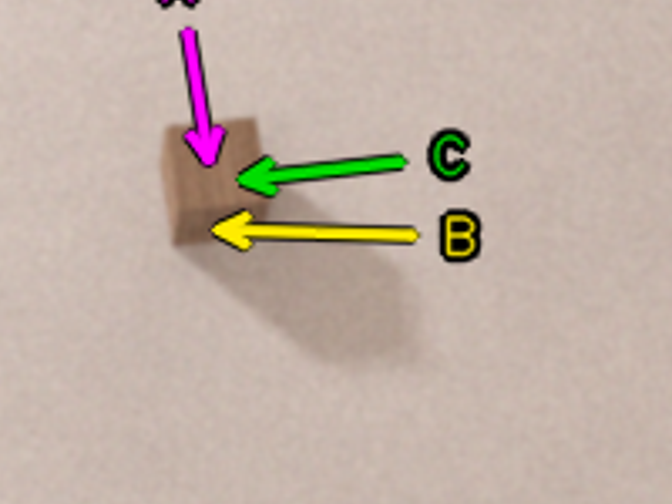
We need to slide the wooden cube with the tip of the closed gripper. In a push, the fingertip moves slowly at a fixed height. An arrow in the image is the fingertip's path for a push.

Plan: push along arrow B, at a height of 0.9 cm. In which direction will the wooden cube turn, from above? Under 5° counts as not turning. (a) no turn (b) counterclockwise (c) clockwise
c
